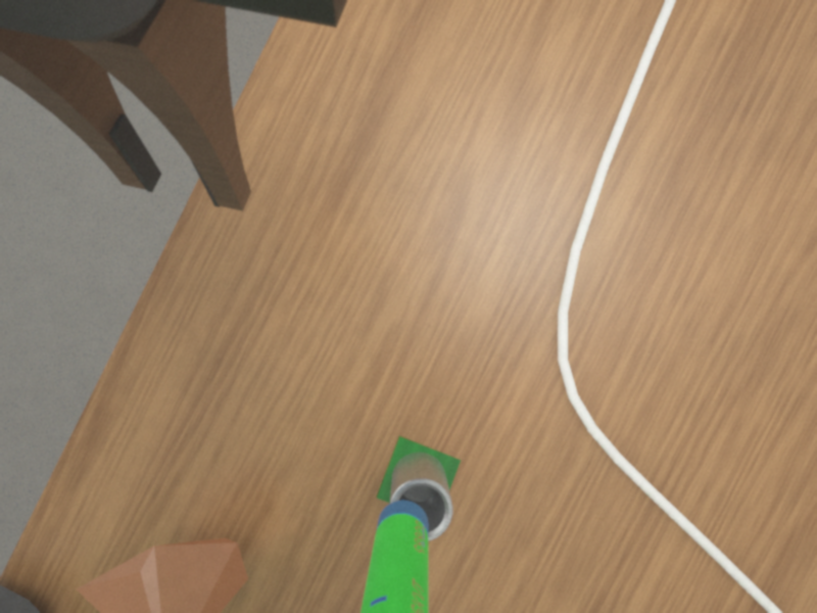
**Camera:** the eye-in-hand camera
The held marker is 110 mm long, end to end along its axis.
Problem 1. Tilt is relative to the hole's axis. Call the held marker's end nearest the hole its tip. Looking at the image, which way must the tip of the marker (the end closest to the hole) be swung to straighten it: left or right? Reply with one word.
left

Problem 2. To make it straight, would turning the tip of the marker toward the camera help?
No

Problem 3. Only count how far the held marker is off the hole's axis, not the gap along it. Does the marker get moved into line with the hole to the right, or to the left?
right

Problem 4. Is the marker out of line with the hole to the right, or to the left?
left

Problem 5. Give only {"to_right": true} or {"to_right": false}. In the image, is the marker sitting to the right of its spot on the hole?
{"to_right": false}

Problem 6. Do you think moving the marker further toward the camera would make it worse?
Yes

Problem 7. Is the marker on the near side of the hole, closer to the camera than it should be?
Yes

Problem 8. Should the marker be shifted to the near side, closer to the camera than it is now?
No
